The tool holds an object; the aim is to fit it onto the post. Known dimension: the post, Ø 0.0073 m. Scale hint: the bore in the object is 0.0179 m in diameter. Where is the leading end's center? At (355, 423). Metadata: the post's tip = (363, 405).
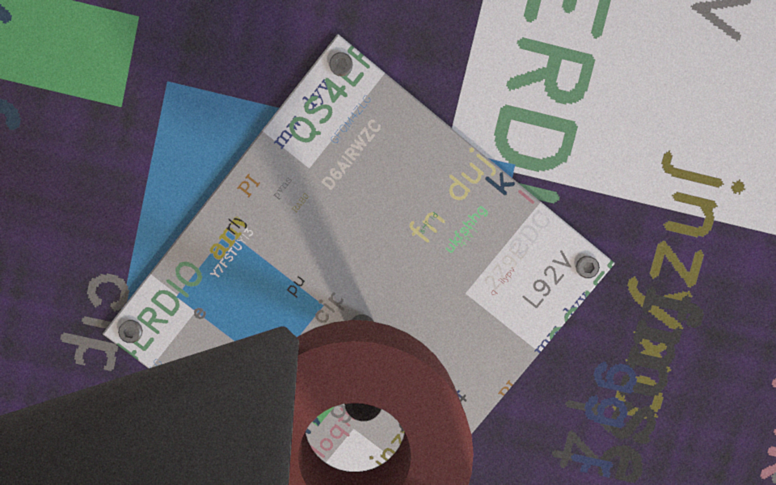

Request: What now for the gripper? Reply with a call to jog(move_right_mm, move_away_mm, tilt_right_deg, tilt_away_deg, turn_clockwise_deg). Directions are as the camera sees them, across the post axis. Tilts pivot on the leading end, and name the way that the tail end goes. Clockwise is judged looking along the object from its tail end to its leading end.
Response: jog(1.6, -0.8, 0, 0, 0)

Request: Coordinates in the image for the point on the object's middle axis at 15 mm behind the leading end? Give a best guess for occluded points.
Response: (354, 456)

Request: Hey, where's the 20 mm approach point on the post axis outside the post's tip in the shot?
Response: (364, 446)

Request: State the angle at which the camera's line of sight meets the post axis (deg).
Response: 19°

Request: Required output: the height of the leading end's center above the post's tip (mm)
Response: 7 mm

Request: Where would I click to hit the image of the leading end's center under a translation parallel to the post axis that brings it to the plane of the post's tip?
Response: (355, 409)

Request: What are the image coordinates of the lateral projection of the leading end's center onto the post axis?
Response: (364, 419)
